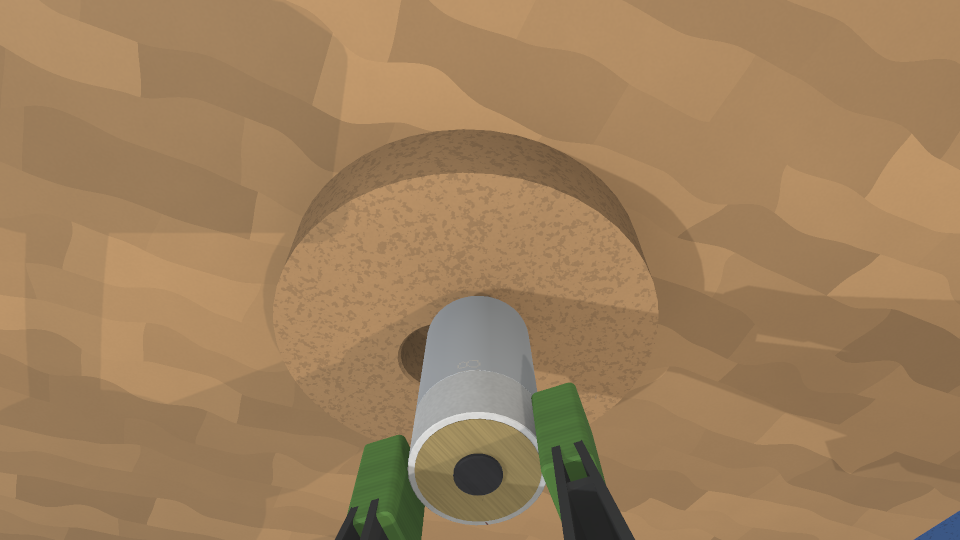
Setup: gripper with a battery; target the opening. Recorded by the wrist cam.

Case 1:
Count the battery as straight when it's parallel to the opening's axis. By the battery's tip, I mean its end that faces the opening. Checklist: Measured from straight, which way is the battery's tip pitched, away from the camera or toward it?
The tip is pitched 15° away from the camera.
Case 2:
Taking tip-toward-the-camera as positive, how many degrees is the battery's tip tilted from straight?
-15 degrees
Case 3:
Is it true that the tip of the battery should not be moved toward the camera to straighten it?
No
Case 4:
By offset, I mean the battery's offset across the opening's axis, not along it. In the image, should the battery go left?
Yes
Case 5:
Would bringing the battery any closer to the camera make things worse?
Yes
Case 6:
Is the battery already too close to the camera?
Yes
